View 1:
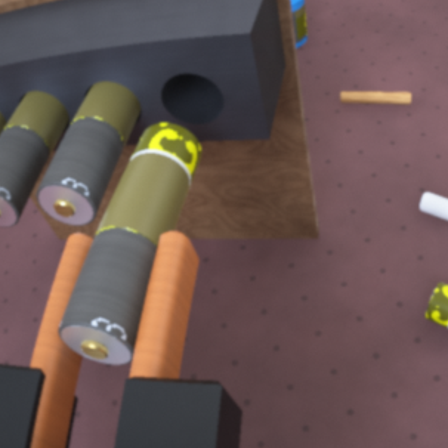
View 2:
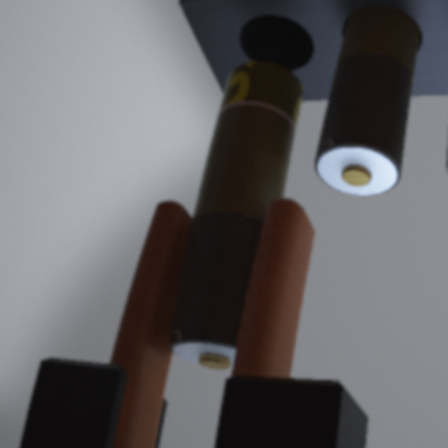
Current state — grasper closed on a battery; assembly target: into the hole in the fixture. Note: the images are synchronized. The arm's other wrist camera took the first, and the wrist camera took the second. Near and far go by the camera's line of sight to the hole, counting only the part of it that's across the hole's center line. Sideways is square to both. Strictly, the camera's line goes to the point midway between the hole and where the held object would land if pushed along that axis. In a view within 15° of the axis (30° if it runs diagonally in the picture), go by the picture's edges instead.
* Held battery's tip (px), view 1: [171, 147]
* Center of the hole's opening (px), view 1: [192, 99]
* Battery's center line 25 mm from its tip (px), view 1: [135, 232]
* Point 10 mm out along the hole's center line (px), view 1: [181, 127]
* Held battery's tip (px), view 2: [265, 85]
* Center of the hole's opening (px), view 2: [276, 44]
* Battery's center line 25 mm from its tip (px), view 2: [239, 206]
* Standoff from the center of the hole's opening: 14 mm
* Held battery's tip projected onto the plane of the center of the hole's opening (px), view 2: [282, 34]
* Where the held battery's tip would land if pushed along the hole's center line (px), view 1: [186, 107]

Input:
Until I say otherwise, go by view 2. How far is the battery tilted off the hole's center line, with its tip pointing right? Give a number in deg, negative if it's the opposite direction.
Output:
-3

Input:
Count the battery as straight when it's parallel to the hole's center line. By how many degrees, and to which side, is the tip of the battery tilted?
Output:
3° to the left

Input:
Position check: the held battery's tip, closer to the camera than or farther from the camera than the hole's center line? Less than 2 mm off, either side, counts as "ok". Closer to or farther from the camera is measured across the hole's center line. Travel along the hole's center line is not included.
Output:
Closer

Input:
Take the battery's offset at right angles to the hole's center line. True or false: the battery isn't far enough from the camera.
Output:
True

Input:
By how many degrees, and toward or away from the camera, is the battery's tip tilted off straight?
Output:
2 degrees, toward the camera.

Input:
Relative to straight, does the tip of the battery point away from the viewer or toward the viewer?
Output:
toward
